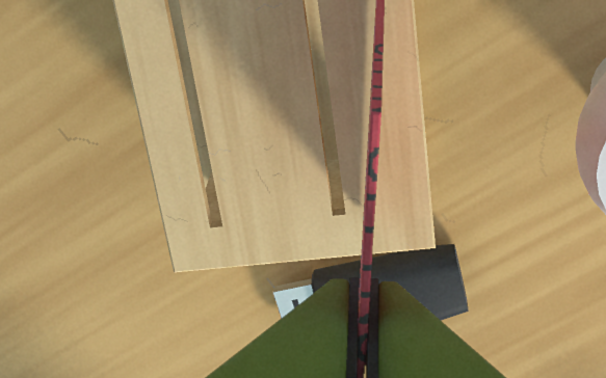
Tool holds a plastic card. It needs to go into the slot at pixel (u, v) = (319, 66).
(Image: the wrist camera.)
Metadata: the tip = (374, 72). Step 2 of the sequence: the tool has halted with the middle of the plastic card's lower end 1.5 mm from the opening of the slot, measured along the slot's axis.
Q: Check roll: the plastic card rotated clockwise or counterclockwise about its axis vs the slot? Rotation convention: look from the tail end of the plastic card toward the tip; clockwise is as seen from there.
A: Clockwise
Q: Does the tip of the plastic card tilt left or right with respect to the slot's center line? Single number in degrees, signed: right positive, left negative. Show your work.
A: Tip at (374, 72)
50 mm back along its center line: (368, 206)
If it were straight, that would be at (373, 201)
The difference has a component of 4.3 px left
At about 7.83 px/mm, that's 4.3 / 7.83 = 0.5 mm
Its tail end leans asin(0.5 / 50) = 1° that way, so its tip points right
Answer: 1
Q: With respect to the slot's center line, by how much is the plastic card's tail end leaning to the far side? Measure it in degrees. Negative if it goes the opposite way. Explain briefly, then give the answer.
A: Tip at (374, 72)
50 mm back along its center line: (368, 206)
If it were straight, that would be at (373, 201)
The difference has a component of 5.6 px to the far side
At about 7.1 px/mm, that's 5.6 / 7.1 = 0.8 mm
Its tail end leans asin(0.8 / 50) = 1° that way, so its tip points to the near side
Answer: 1
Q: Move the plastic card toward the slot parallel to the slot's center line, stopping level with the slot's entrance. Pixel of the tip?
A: (374, 69)
